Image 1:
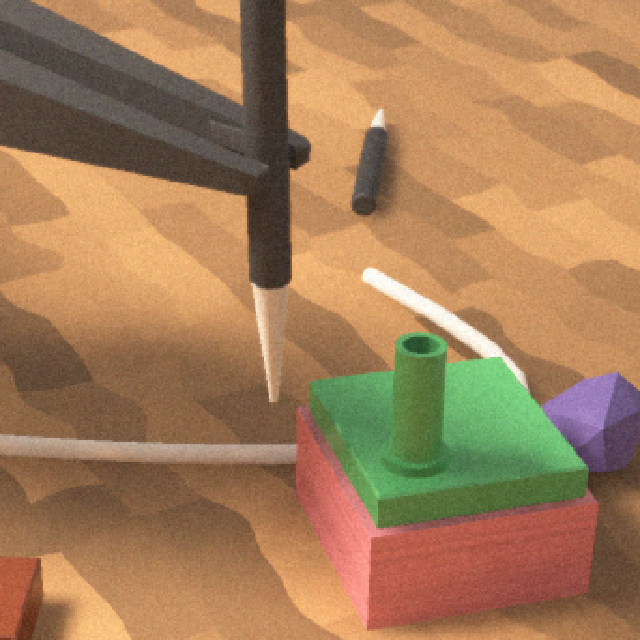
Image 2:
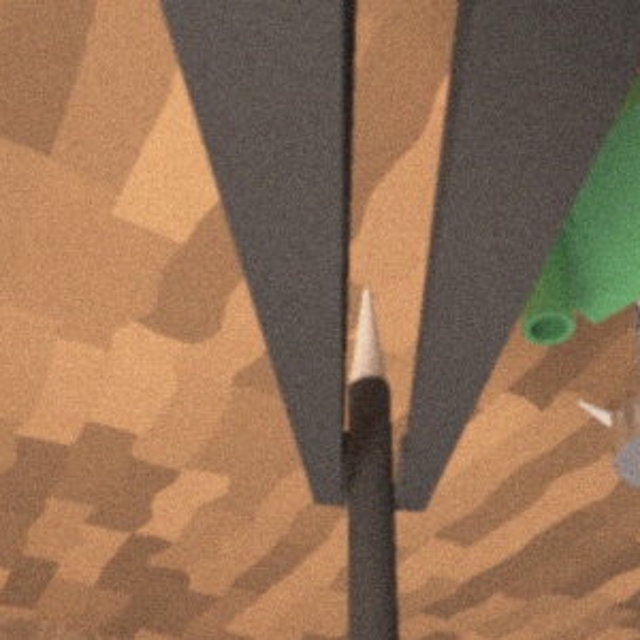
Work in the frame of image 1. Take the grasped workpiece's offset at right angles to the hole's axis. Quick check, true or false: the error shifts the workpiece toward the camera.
True
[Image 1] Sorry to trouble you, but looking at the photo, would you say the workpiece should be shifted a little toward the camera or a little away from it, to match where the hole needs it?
away
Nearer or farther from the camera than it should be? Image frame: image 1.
nearer
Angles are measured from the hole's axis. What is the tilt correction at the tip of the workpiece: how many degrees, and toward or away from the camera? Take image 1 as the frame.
4.2° away from the camera
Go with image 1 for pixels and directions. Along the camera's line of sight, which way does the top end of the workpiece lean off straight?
Away from the camera
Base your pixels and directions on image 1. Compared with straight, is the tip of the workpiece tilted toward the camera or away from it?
The tip is tilted 4.2° toward the camera.
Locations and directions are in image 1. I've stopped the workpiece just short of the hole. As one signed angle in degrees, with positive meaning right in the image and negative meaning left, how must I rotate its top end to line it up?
2.0°
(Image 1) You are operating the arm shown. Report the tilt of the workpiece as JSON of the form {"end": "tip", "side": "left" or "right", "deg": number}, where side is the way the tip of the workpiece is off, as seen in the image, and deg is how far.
{"end": "tip", "side": "right", "deg": 2.0}
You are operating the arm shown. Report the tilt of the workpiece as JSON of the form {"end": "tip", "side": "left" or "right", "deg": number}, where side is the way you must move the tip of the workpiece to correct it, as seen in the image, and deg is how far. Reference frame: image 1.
{"end": "tip", "side": "left", "deg": 2.0}
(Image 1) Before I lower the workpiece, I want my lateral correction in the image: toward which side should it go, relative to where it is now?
The right.
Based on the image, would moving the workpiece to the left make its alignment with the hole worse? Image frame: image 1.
Yes
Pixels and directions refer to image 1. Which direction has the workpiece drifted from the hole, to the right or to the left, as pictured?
It has drifted to the left.
